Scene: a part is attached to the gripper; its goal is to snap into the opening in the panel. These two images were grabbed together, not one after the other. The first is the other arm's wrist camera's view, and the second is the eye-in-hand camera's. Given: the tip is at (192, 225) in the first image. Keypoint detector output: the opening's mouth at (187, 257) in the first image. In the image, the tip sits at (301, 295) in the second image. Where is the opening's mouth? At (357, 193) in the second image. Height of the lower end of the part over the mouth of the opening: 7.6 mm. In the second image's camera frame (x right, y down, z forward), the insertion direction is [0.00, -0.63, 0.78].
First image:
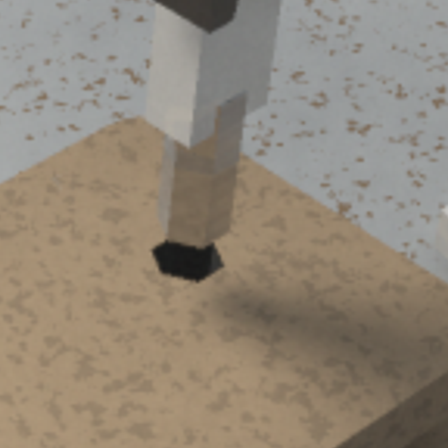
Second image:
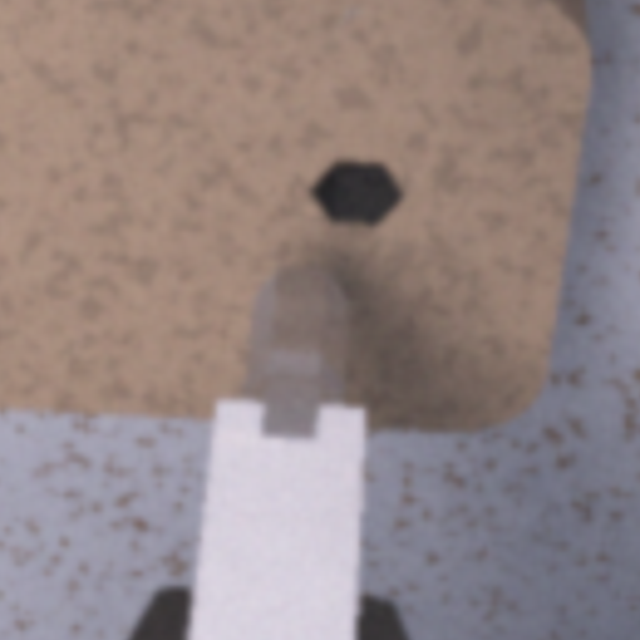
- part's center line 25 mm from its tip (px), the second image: (277, 584)

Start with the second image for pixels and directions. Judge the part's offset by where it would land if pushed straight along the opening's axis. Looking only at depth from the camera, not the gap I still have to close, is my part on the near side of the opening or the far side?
It's on the far side.

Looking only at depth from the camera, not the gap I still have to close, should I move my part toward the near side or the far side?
Toward the near side.
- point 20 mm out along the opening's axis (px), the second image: (345, 400)
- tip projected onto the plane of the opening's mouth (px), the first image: (184, 290)
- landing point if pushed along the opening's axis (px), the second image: (307, 220)
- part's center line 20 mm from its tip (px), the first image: (214, 41)

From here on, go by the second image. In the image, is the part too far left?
Yes
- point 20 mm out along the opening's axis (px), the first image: (208, 83)
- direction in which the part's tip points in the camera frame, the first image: [0.05, 0.79, 0.61]
